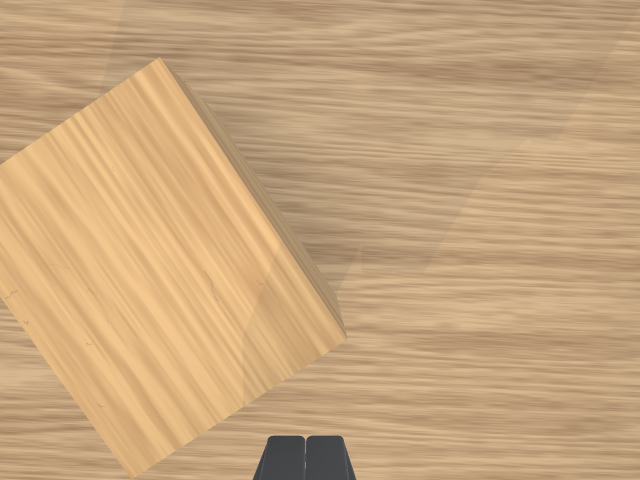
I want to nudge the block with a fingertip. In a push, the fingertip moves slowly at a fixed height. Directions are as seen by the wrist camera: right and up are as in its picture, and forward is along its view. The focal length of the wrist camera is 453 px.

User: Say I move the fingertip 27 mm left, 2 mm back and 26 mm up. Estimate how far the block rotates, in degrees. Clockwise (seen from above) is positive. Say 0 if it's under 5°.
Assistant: 15

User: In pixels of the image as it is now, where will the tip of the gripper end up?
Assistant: (191, 375)

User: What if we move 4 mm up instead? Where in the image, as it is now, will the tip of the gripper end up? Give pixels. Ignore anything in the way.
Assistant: (305, 461)

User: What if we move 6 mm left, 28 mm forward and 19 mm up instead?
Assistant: (288, 369)

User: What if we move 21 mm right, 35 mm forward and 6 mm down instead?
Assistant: (373, 440)
